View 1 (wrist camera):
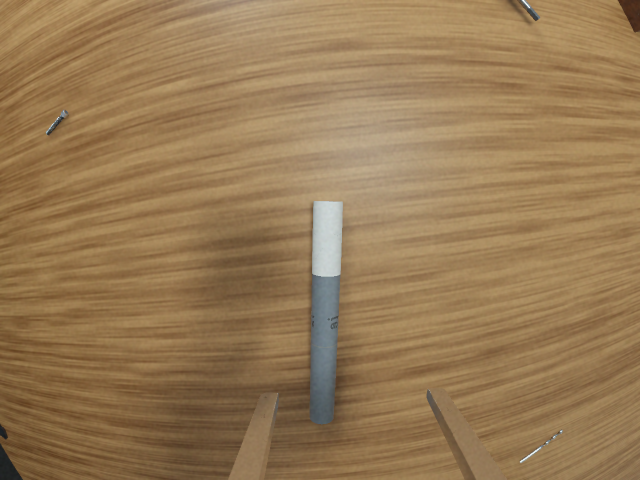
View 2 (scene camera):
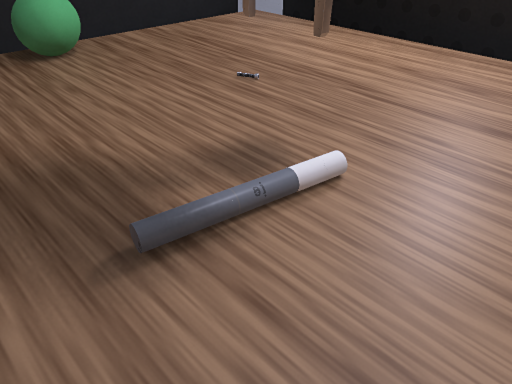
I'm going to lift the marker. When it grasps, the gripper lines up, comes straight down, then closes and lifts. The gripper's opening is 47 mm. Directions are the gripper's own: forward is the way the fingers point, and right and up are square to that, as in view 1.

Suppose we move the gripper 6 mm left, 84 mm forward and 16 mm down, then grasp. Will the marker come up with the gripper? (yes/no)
no

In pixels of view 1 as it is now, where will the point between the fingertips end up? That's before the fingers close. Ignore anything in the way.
[330, 334]

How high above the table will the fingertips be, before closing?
18 mm
